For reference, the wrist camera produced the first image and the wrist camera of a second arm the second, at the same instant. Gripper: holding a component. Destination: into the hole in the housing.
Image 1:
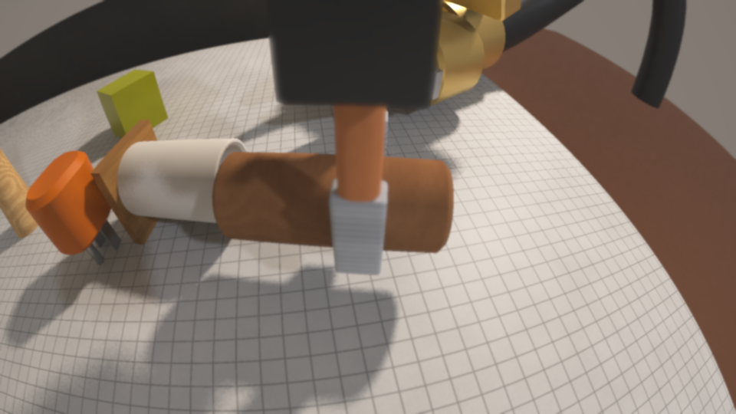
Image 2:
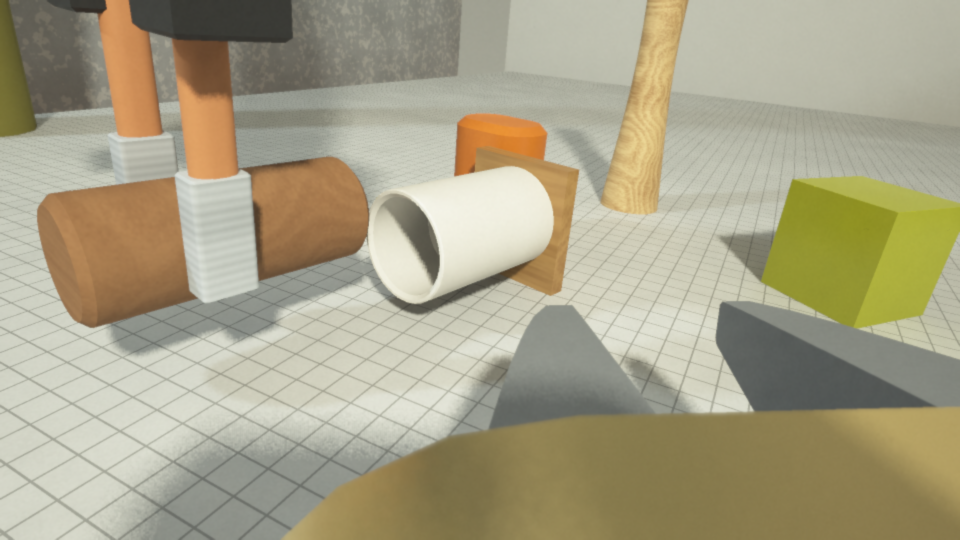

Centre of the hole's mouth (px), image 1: (235, 181)
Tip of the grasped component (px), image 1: (230, 195)
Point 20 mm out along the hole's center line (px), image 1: (281, 183)
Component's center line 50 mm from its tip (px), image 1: (378, 203)
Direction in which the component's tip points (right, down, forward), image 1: [-1.00, -0.06, 0.02]
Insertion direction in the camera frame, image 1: [-1.00, -0.06, 0.02]
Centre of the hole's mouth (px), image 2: (401, 247)
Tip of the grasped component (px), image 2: (342, 205)
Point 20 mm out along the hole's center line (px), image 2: (344, 264)
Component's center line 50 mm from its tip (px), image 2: (164, 242)
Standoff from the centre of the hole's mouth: 7.7 mm
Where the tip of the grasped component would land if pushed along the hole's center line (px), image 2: (363, 201)
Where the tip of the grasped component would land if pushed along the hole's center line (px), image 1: (211, 194)
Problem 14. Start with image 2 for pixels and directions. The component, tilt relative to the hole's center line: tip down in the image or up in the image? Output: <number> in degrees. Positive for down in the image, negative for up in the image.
0
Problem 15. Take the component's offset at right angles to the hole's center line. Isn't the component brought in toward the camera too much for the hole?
No
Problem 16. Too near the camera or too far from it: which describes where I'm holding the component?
Too far from it.
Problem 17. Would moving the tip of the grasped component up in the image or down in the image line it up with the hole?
Down
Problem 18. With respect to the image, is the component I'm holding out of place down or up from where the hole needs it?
up
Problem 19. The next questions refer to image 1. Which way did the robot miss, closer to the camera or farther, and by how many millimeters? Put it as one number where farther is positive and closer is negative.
-19.6 mm
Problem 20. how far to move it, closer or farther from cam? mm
farther, 19.6 mm
